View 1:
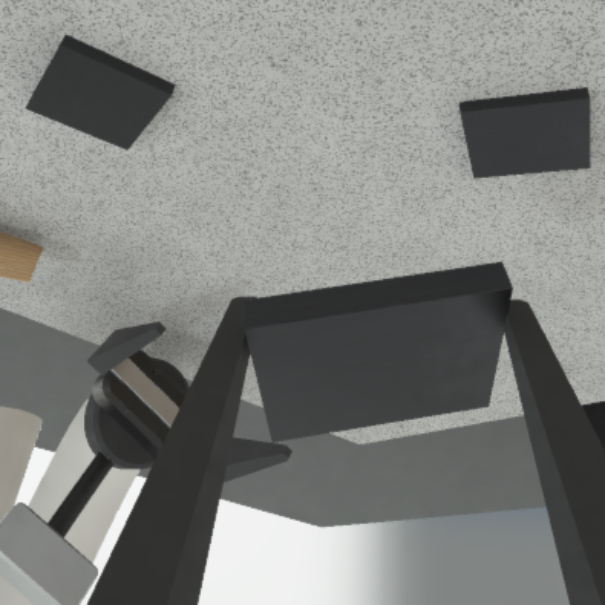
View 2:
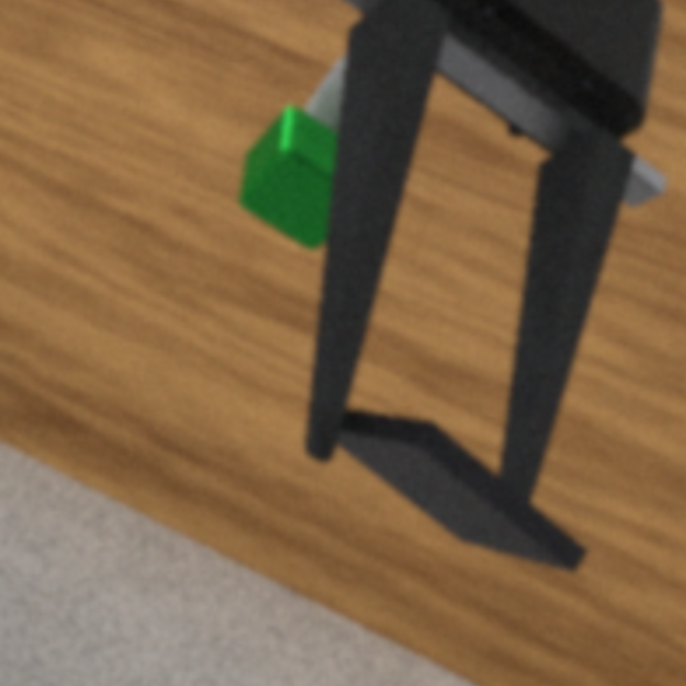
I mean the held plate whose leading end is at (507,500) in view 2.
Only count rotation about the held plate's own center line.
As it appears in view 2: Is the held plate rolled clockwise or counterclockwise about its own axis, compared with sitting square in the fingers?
Clockwise
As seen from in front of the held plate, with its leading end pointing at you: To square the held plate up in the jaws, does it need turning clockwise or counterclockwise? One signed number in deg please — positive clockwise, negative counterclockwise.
-10.2
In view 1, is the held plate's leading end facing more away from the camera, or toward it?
Away
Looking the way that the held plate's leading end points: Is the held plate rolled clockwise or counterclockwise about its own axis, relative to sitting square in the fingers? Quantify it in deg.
10.2° counterclockwise
